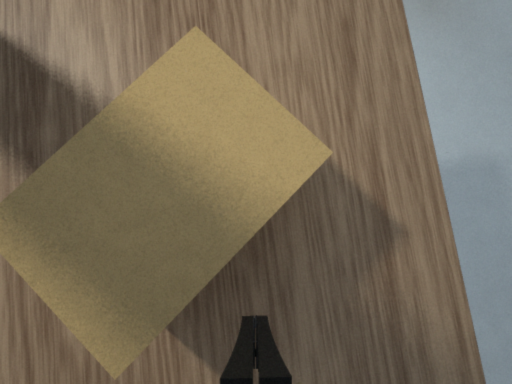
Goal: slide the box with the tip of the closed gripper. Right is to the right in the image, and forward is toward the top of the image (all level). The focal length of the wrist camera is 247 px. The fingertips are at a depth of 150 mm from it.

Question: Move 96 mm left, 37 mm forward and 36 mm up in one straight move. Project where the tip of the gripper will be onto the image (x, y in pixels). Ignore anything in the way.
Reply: (53, 278)

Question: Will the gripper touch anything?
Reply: Yes
